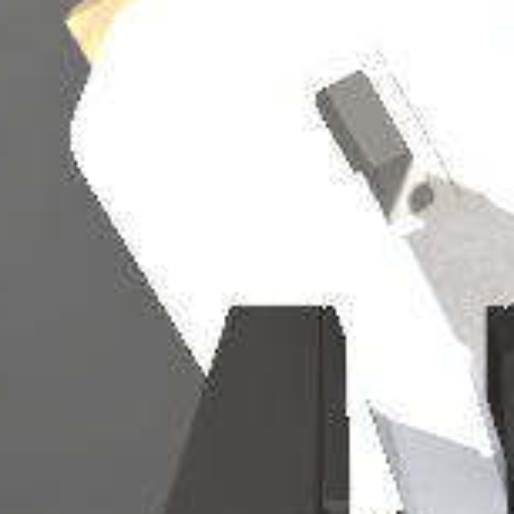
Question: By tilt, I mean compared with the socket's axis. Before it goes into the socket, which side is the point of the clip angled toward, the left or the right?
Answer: It's angled toward the left.

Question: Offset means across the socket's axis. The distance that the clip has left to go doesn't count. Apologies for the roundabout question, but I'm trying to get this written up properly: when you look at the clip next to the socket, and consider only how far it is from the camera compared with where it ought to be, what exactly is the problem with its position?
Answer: It's too far from the camera

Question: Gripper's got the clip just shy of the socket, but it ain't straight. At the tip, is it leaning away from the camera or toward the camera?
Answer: Toward

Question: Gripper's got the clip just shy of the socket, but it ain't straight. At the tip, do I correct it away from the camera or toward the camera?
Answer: Away

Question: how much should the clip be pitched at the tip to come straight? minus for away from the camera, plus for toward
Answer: -5°

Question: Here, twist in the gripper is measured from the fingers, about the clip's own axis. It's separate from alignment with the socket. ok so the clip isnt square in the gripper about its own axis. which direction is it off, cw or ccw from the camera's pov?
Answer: ccw

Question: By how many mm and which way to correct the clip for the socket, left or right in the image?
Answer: 4.5 mm right

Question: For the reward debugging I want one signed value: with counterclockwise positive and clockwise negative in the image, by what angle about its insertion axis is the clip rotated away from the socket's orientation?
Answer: -12°

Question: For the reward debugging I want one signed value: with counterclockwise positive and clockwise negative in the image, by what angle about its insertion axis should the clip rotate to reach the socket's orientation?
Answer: 12°
